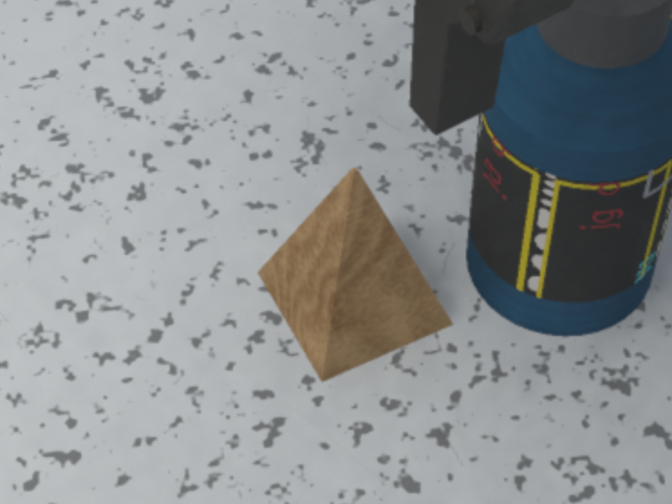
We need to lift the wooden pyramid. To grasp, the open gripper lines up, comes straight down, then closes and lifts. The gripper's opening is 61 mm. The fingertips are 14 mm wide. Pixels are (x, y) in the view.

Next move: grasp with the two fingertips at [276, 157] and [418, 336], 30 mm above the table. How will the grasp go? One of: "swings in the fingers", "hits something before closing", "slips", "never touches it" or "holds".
holds
